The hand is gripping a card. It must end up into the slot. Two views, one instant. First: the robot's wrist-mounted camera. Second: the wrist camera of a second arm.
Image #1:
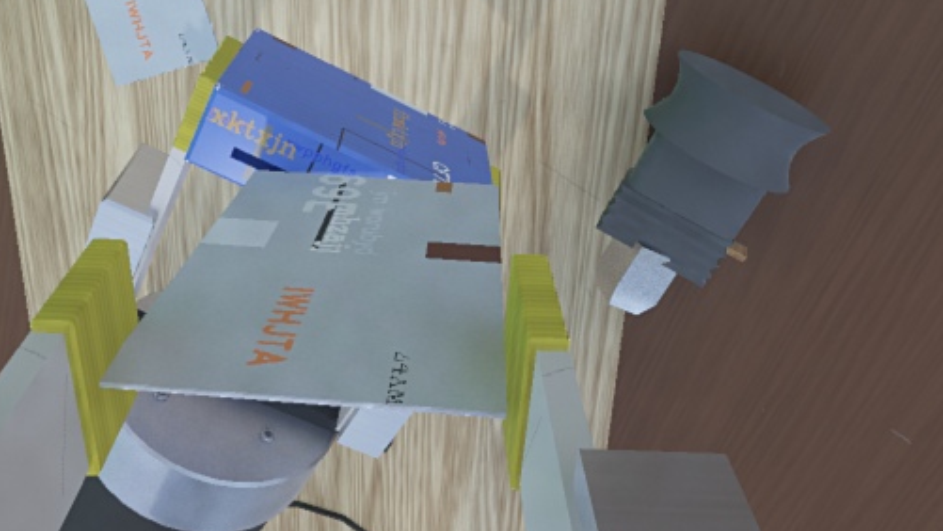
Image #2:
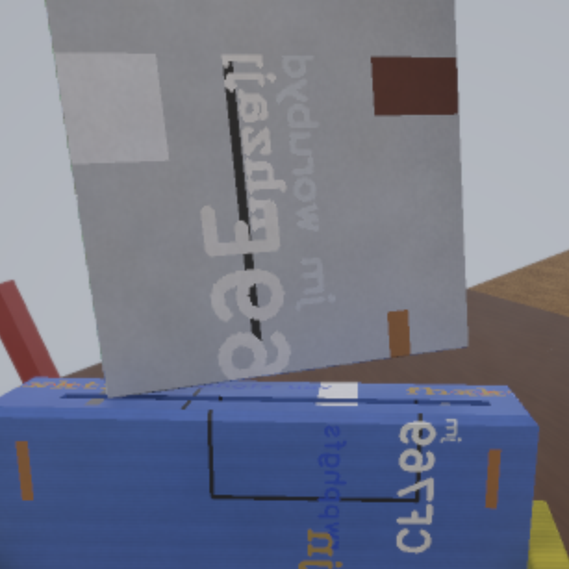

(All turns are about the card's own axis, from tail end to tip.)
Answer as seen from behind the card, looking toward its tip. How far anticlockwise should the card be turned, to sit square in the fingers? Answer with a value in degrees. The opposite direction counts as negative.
0
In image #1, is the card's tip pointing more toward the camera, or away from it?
away
